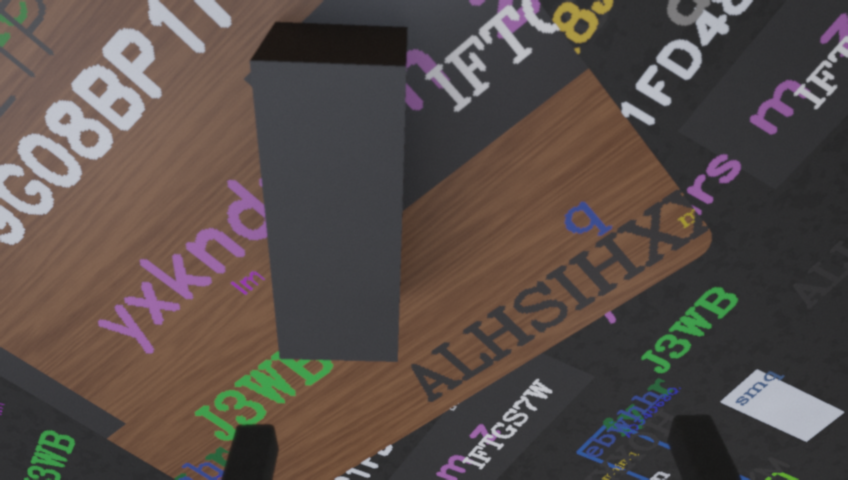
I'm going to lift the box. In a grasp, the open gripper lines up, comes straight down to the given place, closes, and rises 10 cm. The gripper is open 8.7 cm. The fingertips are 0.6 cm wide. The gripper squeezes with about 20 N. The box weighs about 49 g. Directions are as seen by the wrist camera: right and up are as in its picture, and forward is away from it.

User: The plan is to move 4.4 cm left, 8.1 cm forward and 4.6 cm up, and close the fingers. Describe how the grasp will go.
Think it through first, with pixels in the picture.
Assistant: Open fingertips: (201, 232) and (455, 227)
Their height above the table: 2.9 cm
Way in: clear.
The fingers overlap it by 1.2 cm from their tips.
Width at the pads: 4.3 cm
Once gripped, the pads press on it head-on.
Weight: about 49 g
Center of mass: (340, 201), 0.7 cm horizontally from the middle of where it's gripped
The pads can hold that.
Answer: It's held firmly, and lifts cleanly.

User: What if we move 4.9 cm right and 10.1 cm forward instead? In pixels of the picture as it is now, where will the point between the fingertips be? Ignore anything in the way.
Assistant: (583, 354)

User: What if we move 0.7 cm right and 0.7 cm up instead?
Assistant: (504, 400)

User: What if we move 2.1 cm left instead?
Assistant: (376, 432)
